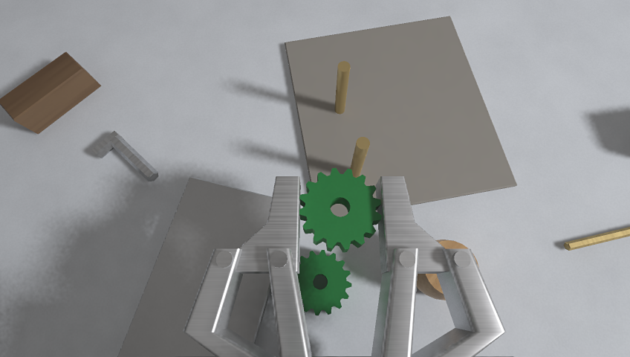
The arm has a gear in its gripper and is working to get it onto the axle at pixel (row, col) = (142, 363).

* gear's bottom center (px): [338, 212]
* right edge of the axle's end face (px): [369, 144]
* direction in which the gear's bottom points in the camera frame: [0.00, 0.33, 0.94]
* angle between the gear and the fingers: 90 degrees
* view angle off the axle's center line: 26 degrees
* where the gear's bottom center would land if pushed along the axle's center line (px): [337, 216]
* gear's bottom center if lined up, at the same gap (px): [365, 135]

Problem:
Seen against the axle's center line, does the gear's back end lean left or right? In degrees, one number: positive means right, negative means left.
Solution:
1

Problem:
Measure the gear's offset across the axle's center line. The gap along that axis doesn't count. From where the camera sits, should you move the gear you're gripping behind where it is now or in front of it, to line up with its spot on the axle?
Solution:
Behind

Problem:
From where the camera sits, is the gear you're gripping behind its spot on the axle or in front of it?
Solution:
In front

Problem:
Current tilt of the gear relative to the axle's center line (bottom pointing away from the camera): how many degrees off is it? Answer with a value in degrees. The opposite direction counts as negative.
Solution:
-1

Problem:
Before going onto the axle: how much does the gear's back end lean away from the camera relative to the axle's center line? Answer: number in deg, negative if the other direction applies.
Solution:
1
